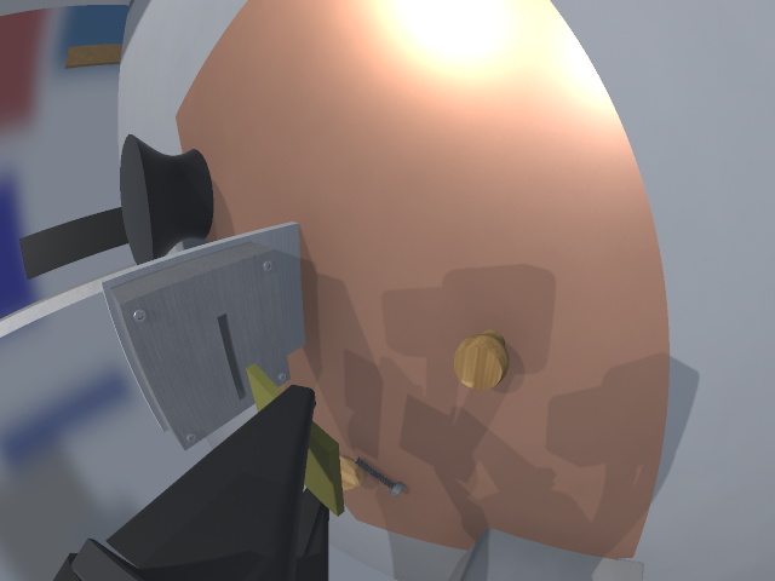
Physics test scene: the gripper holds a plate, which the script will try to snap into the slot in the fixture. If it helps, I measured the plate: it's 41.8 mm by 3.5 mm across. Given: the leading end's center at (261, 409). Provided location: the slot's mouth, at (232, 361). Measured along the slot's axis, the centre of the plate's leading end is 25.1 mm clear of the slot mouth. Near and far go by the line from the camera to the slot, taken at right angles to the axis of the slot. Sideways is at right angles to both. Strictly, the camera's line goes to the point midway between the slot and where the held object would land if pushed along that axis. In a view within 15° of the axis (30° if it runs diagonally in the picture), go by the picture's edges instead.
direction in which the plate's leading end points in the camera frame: [-0.76, -0.32, 0.57]
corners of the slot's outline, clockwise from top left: (217, 317), (226, 313), (246, 396), (239, 400)
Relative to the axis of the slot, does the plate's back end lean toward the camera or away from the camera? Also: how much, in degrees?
4° toward
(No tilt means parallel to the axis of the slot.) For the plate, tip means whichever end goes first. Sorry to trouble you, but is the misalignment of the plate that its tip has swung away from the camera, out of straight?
Yes
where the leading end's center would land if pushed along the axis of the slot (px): (224, 378)
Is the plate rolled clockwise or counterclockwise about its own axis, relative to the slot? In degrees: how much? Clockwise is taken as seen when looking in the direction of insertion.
0°
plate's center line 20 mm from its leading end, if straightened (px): (301, 439)
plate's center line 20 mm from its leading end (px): (293, 445)
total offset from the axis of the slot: 8.3 mm
